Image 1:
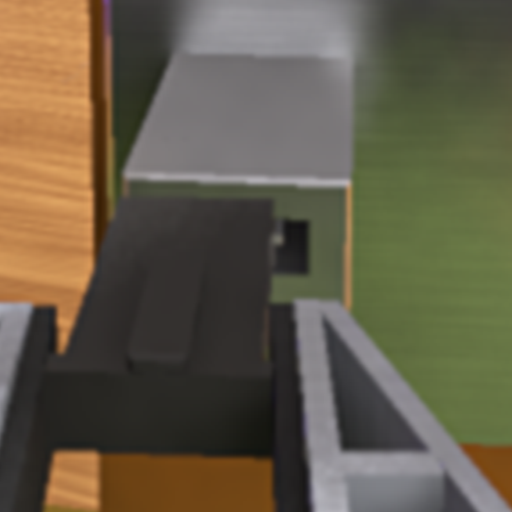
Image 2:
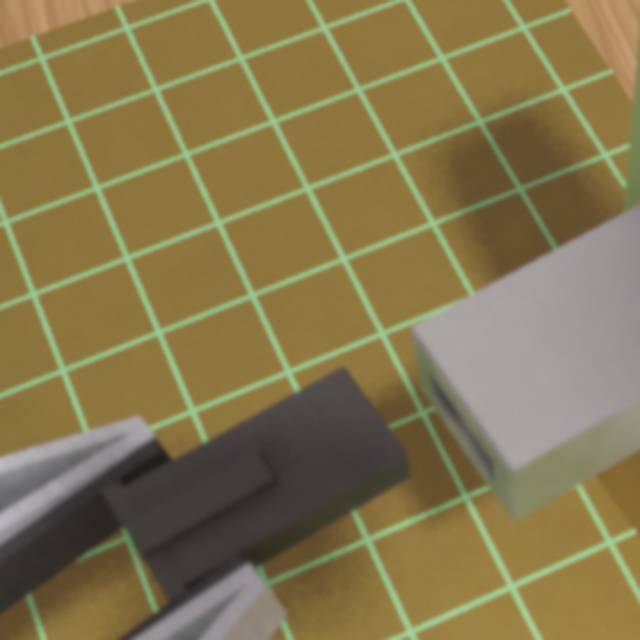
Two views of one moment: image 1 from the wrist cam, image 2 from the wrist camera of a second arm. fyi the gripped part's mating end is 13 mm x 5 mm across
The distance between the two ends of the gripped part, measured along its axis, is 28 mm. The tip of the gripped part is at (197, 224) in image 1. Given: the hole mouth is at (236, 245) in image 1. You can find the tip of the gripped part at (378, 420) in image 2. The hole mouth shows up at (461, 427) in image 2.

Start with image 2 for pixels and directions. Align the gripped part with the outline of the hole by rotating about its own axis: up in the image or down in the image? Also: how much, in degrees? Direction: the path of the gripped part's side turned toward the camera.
0°
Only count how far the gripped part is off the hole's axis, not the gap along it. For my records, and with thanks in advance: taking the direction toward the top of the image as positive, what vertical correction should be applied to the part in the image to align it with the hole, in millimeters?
-5.0 mm
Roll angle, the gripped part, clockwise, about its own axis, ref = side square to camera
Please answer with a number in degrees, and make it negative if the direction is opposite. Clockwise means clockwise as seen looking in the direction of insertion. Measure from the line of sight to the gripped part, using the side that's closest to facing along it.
-28
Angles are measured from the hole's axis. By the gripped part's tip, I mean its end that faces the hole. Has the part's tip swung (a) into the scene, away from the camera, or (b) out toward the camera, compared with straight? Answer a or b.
a
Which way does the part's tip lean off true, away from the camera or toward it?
Away
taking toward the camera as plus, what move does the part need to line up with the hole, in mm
-4.2 mm
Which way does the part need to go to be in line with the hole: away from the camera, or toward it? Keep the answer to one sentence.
It needs to go away from the camera.
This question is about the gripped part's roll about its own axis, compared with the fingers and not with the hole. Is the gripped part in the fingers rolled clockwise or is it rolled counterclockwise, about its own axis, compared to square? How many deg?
0°
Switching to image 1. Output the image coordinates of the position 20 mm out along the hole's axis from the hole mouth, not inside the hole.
(212, 368)
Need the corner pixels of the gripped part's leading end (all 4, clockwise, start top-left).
(120, 194), (274, 197), (273, 254), (121, 250)
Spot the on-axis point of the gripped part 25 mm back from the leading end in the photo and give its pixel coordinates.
(163, 387)
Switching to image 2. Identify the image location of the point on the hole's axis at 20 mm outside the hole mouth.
(303, 515)
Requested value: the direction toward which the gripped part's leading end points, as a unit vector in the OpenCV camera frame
[0.83, -0.50, 0.25]
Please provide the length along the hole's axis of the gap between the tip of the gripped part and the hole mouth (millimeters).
8.5 mm
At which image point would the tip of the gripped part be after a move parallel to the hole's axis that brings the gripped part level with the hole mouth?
(446, 383)
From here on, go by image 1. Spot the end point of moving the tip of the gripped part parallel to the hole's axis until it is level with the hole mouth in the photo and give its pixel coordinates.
(208, 182)
